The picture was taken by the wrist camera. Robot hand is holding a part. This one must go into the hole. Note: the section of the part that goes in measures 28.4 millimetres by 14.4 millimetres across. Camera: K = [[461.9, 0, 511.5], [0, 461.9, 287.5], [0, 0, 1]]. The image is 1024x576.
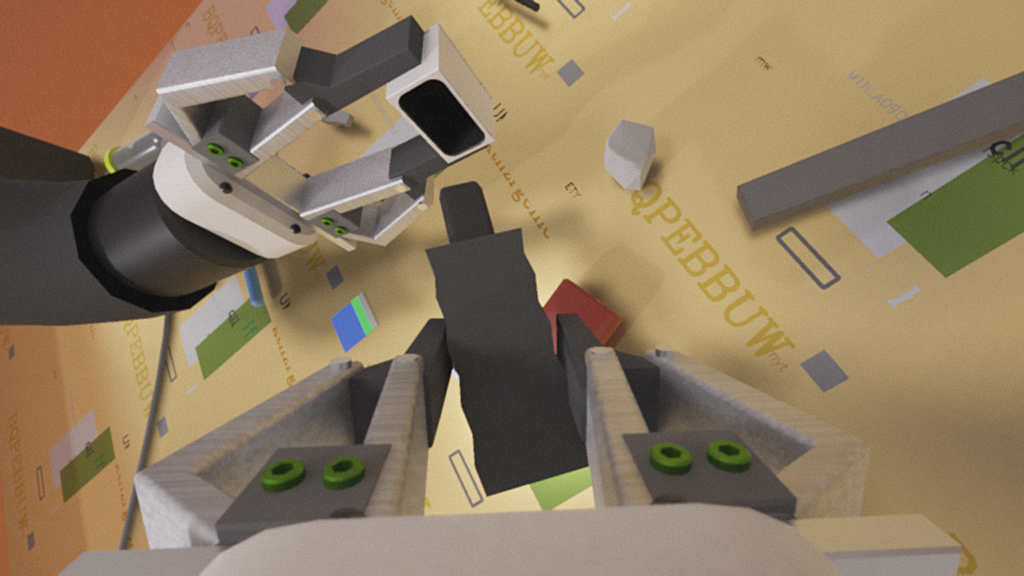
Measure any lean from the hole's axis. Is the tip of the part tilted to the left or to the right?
The tip is tilted to the left.
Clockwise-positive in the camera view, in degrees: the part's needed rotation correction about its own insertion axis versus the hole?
-29°
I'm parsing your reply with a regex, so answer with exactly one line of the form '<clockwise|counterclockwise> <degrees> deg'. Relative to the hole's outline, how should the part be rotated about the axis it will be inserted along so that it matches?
counterclockwise 29 deg
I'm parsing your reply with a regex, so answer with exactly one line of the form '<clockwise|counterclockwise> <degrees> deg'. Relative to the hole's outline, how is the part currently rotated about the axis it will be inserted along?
clockwise 29 deg
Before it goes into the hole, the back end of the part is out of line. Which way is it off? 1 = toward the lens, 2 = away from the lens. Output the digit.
2
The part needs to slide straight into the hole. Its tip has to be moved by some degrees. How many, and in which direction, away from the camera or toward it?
9 degrees, away from the camera.
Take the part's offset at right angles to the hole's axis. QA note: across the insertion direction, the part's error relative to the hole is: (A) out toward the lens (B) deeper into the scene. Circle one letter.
B
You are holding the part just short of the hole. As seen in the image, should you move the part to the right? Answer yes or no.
No
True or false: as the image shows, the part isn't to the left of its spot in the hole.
True
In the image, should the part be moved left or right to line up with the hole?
Left
